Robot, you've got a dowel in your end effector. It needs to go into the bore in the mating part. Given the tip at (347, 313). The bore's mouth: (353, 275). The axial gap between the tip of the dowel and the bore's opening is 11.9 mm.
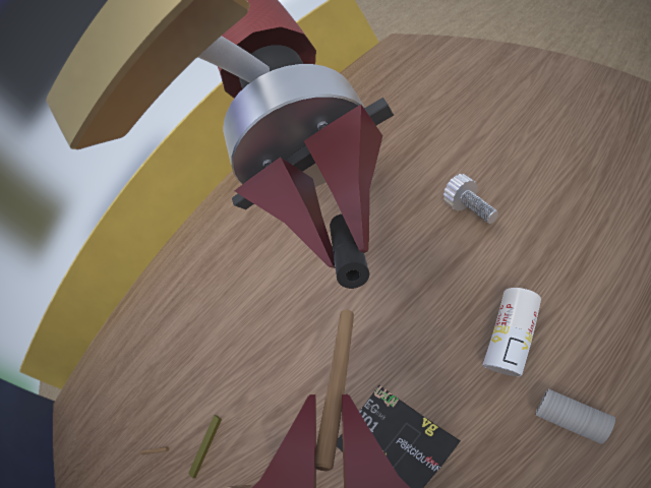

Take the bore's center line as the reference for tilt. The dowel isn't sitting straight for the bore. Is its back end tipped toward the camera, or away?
Toward
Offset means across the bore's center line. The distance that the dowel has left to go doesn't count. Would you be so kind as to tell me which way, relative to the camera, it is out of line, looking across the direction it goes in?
Away from the camera
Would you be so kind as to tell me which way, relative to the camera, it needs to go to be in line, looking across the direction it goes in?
Toward the camera
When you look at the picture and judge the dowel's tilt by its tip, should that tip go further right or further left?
The tip should go further left.
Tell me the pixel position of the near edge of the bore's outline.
(352, 270)
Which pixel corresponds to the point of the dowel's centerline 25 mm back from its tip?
(339, 363)
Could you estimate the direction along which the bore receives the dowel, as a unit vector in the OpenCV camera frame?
[-0.06, -0.54, 0.84]
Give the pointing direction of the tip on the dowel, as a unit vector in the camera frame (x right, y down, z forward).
[0.15, -0.53, 0.84]
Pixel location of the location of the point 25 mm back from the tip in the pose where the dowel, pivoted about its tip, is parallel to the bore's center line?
(354, 364)
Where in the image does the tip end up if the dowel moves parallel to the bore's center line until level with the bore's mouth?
(344, 293)
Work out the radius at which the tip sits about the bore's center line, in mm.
10
